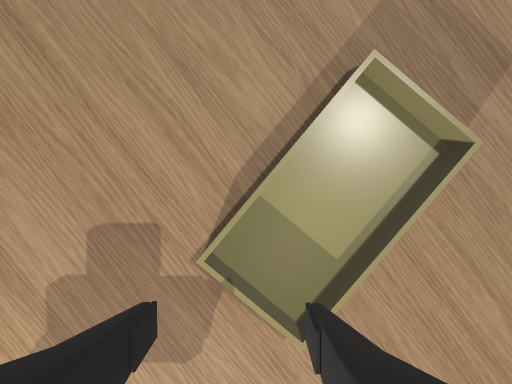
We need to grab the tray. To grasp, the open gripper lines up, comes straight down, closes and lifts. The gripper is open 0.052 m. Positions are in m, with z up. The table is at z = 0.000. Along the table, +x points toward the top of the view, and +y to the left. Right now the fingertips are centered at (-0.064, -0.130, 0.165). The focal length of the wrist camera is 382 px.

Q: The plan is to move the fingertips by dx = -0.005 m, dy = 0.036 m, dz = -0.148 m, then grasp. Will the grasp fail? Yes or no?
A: No
